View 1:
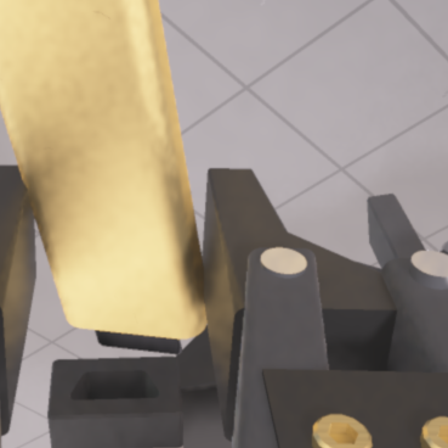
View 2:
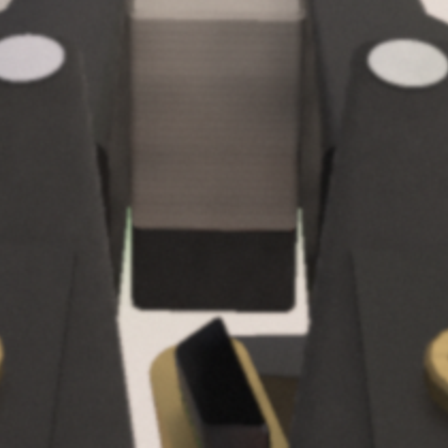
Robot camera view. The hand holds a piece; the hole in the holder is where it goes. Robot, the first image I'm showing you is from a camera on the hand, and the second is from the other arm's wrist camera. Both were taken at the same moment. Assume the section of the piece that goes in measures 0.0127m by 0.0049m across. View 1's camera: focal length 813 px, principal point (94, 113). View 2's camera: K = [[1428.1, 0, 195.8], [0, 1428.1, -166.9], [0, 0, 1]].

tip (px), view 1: (143, 337)
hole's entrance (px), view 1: (114, 384)
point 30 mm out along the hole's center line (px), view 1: (103, 220)
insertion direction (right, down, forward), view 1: [0.06, 0.89, 0.45]
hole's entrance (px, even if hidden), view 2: (214, 237)
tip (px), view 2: (215, 375)
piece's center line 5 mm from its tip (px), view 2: (222, 422)
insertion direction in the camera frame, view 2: [0.01, -0.95, -0.30]
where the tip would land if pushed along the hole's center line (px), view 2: (217, 272)
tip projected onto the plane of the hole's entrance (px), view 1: (145, 385)
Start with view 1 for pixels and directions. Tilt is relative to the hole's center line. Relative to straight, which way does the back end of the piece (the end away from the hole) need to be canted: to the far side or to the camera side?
Far side
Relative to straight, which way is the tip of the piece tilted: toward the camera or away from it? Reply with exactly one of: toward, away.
away
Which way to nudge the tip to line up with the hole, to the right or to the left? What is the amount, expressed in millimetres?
4.6 mm left
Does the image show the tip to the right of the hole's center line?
yes
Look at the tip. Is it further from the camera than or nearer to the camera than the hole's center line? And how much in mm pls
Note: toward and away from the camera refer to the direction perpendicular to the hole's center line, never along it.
0.4 mm nearer
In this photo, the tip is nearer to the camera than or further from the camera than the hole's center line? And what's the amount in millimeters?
0.4 mm nearer
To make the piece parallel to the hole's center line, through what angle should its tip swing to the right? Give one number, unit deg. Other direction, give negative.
-8
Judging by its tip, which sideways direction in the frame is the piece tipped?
Right
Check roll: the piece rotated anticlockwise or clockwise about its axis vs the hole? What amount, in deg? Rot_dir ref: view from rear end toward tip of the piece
17° clockwise
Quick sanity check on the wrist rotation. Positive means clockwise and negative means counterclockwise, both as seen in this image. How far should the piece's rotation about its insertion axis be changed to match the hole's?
-17°
